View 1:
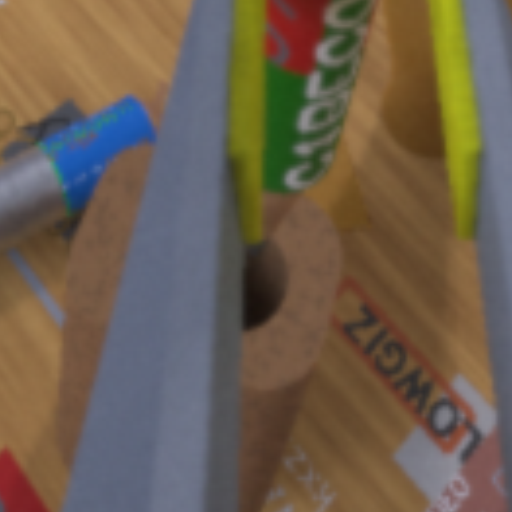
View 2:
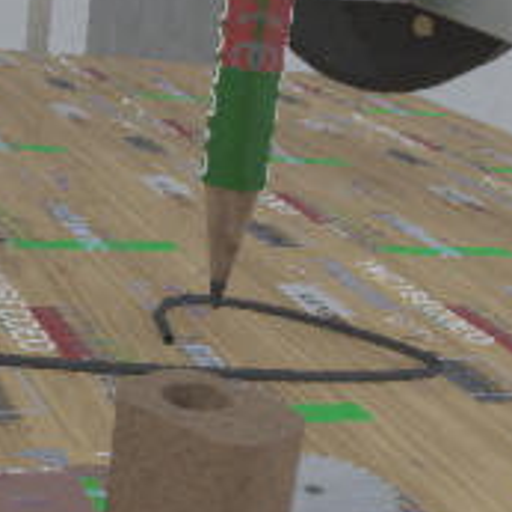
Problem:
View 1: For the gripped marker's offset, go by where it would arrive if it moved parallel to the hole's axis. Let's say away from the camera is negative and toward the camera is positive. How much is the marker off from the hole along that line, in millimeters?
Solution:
+5 mm

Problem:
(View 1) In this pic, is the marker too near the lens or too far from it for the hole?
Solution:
Too near

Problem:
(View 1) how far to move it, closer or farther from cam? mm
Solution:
farther, 5 mm

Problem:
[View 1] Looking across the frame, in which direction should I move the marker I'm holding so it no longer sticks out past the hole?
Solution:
To the left.
